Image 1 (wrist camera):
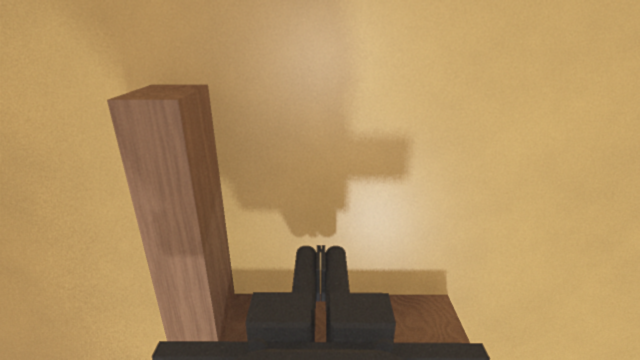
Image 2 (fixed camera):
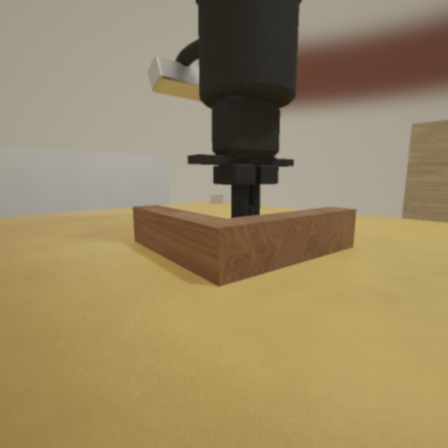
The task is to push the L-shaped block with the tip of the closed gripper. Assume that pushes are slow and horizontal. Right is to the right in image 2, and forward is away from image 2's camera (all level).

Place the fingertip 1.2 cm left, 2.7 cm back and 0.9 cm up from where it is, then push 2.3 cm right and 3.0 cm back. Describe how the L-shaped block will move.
It slides along with almost no turn.
